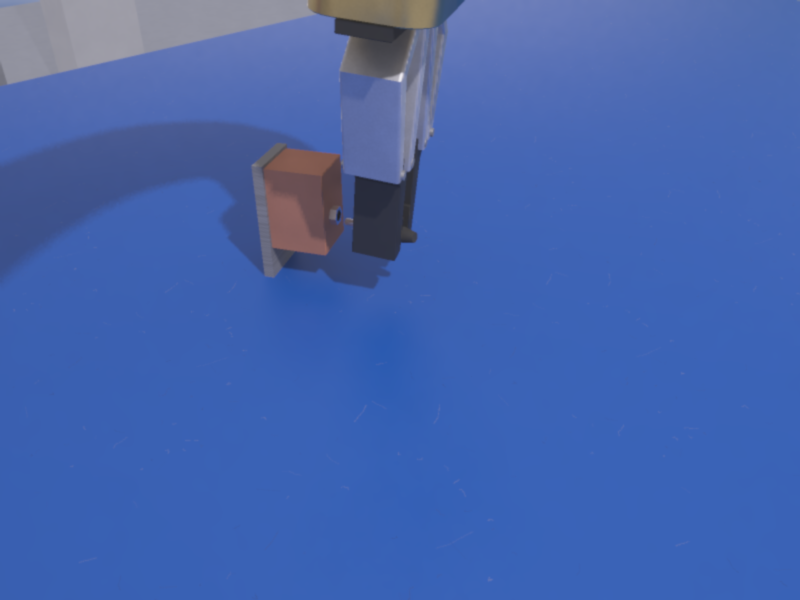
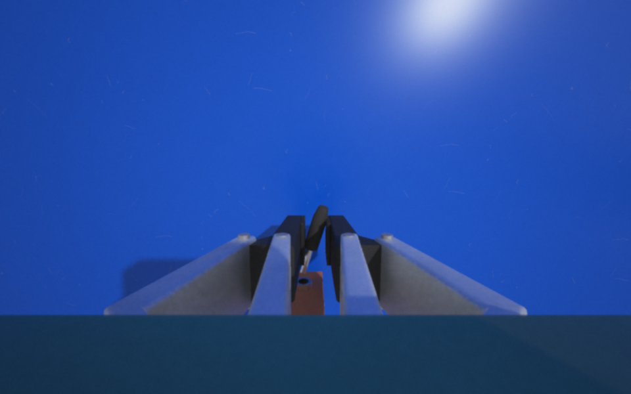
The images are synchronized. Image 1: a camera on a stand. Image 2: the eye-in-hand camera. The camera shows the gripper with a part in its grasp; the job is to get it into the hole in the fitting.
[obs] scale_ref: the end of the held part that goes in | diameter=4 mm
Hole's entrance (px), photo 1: (338, 215)
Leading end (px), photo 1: (346, 221)
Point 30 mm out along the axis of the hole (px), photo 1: (390, 222)
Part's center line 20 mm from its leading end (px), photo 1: (376, 228)
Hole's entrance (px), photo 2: (303, 281)
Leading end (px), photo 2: (302, 272)
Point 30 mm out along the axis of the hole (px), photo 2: (302, 234)
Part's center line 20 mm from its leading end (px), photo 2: (311, 244)
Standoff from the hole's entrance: 4 mm
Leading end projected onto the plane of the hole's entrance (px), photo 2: (302, 278)
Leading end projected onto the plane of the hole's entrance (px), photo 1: (339, 220)
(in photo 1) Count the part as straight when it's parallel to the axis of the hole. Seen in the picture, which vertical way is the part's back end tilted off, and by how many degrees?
Down, 5°
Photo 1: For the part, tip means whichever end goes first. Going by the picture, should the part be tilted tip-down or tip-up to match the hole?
tip-down
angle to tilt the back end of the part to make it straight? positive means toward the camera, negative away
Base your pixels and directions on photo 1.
-16°
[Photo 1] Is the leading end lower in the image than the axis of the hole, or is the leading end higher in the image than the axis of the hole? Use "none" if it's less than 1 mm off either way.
Lower
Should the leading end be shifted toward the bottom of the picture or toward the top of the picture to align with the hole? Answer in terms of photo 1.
Up
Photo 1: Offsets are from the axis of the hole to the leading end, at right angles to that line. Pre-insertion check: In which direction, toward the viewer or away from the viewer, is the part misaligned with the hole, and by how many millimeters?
Away from the viewer, 2 mm
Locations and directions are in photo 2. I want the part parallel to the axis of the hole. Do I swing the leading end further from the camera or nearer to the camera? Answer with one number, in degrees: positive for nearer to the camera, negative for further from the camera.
5
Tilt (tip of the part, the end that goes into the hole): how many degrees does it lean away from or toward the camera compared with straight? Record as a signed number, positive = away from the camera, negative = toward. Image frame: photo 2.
5°
